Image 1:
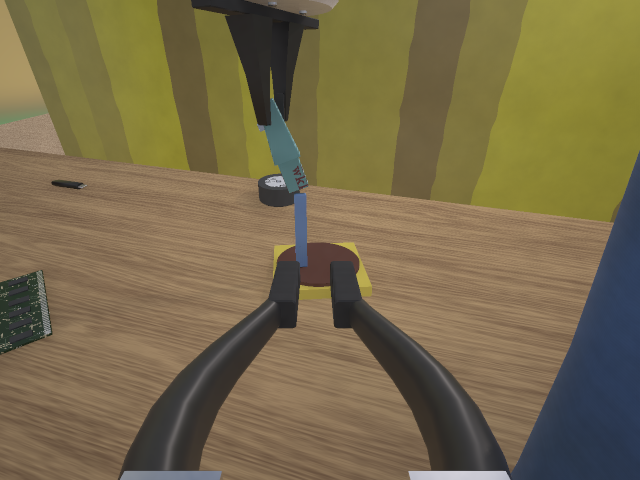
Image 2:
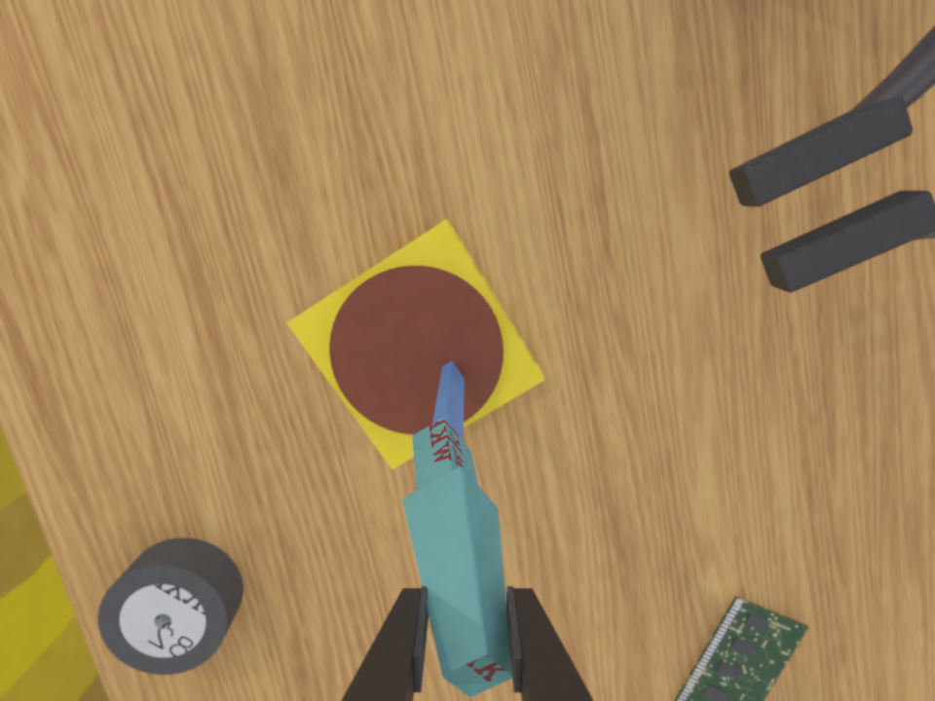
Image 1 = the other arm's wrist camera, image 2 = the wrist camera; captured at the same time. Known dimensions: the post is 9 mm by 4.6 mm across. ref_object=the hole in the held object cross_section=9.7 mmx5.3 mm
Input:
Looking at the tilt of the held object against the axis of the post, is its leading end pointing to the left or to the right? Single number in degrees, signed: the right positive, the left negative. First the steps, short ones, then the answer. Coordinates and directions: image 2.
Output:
Leading end at (442, 443)
50 mm back along its center line: (467, 607)
If it were straight, that would be at (430, 551)
The difference has a component of 44.1 px to the right
At about 5.13 px/mm, that's 44.1 / 5.13 = 8.6 mm
Its back end leans asin(8.6 / 50) = 10° that way, so its leading end points to the left
=> -10

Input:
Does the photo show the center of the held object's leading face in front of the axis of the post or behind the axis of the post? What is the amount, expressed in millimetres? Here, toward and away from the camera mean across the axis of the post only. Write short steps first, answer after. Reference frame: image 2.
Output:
Image 2: leading end at (442, 443), post at (448, 432)
Image 1: leading end at (298, 188), post at (300, 193)
Let g be the gap along the axis, d the offset away from image 2's camera, and s the offset to the right in image 2
s ≈ -1.4 mm
In image 2 it looks 3.2 mm out along the axis: 0.38 g + 0.92 d + 0.01 s = 3.2
In image 1 it looks 3.8 mm out along the axis: 0.95 g + 0.19 d - 0.26 s = 3.8
Solving: g = 3.2 mm, d = 2.2 mm
=> Behind, 2.2 mm

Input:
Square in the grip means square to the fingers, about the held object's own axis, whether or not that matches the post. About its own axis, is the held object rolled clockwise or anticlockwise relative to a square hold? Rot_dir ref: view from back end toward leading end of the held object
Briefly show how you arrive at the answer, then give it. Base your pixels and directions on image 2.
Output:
Across its leading end, its midline runs from (425, 452) to (458, 434)
Square in the fingers, that would run from (422, 445) to (461, 441)
So it's rolled about 30° anticlockwise
=> Anticlockwise

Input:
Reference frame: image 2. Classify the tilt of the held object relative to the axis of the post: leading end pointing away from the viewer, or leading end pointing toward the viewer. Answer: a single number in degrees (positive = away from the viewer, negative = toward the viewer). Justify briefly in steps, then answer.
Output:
Leading end at (442, 443)
50 mm back along its center line: (467, 607)
If it were straight, that would be at (430, 551)
The difference has a component of 62.7 px away from the viewer
At about 4.46 px/mm, that's 62.7 / 4.46 = 14.1 mm
Its back end leans asin(14.1 / 50) = 16° that way, so its leading end points toward the viewer
=> -16
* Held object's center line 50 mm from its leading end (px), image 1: (272, 120)
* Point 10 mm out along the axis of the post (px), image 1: (299, 180)
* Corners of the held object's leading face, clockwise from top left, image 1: (289, 189), (308, 182), (308, 186), (289, 193)
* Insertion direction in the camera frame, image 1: [0.00, 0.89, 0.45]
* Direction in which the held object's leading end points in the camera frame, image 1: [0.33, 0.85, 0.42]
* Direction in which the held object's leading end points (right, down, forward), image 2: [-0.14, -0.51, 0.85]
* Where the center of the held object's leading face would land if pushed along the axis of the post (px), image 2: (442, 438)
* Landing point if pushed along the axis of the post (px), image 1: (298, 192)

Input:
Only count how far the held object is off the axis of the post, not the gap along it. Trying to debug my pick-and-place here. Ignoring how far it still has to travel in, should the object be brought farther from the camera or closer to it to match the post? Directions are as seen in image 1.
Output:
Closer

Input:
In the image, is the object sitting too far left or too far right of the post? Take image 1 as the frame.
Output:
Left

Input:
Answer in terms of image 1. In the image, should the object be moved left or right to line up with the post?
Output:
Right
